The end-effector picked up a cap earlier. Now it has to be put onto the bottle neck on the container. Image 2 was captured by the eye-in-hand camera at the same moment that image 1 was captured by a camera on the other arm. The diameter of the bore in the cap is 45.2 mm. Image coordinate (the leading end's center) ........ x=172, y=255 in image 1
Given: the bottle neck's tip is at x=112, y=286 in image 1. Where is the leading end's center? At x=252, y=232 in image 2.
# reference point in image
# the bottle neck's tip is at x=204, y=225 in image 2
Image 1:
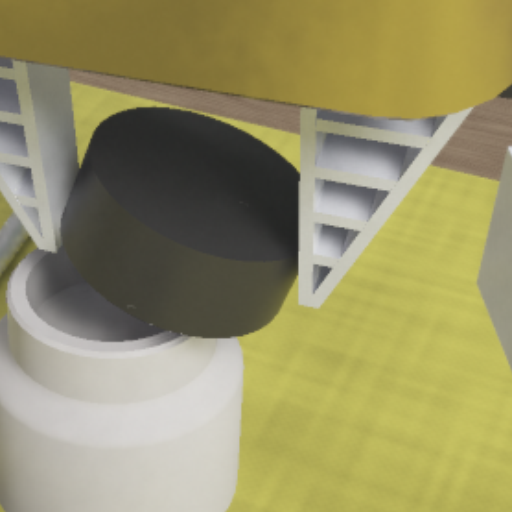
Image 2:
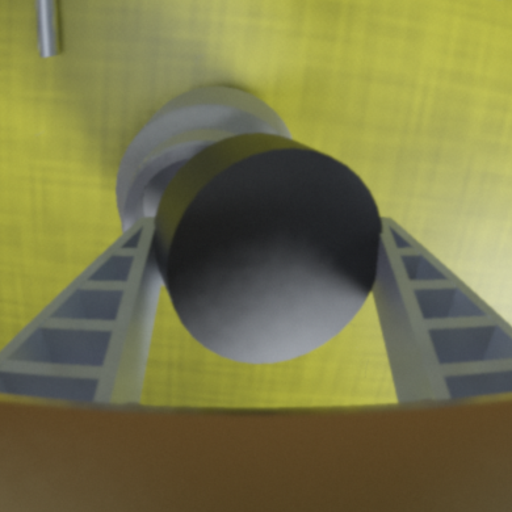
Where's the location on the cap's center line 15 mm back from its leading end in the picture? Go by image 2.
x=274, y=255

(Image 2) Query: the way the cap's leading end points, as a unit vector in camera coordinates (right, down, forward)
[-0.31, -0.30, 0.90]

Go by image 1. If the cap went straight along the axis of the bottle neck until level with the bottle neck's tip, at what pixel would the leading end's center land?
x=171, y=292

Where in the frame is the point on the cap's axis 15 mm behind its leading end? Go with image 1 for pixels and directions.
x=197, y=198

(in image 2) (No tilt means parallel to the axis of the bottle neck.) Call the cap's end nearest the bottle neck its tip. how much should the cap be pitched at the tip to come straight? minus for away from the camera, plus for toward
+6°

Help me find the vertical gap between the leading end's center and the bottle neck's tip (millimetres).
9.4 mm

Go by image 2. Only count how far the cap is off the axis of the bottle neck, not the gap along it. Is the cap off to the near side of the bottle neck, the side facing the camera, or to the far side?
near

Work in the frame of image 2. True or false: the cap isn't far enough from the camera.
True

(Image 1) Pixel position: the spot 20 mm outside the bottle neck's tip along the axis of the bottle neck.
x=111, y=205

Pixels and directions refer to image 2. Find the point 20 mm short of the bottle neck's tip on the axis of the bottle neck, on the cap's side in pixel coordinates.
x=197, y=261

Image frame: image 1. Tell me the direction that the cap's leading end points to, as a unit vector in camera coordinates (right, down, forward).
[-0.28, 0.79, 0.55]

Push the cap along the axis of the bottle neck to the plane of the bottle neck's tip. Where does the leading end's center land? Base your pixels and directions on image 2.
x=252, y=217

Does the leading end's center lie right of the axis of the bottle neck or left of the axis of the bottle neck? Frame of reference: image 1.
Right

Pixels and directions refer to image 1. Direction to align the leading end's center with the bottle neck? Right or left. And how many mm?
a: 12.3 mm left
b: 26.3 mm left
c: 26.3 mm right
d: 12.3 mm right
a
